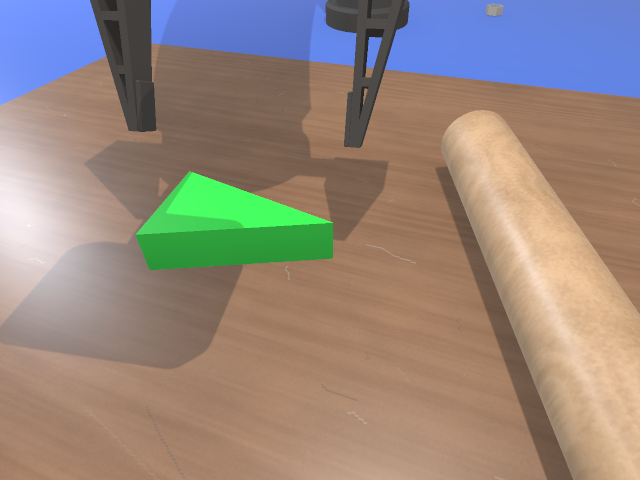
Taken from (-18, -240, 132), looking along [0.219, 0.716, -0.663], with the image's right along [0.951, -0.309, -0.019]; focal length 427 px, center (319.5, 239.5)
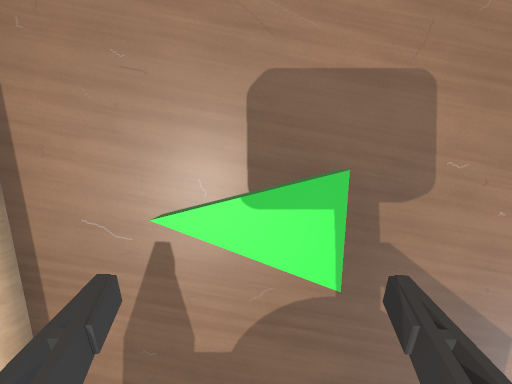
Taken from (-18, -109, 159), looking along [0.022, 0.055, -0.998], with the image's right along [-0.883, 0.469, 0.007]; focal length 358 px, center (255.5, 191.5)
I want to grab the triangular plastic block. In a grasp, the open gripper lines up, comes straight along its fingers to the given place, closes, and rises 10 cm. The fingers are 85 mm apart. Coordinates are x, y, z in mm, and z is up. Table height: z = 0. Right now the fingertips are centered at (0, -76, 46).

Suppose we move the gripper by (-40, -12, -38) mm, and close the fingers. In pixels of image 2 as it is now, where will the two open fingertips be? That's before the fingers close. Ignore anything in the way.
(223, 189) and (424, 190)

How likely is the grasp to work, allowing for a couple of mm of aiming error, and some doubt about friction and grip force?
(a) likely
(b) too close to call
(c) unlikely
c
